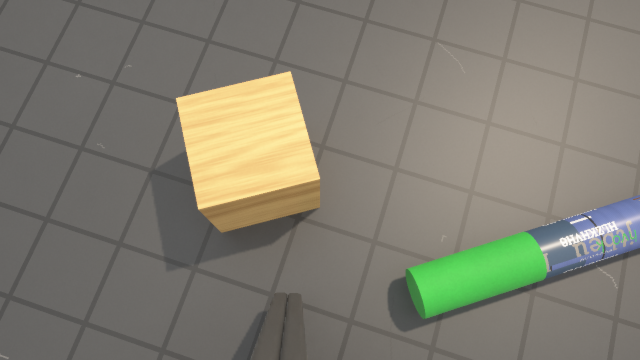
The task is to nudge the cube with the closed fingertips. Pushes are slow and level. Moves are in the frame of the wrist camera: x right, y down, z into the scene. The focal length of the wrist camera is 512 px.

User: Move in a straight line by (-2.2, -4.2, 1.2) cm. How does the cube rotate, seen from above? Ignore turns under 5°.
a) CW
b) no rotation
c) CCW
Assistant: a
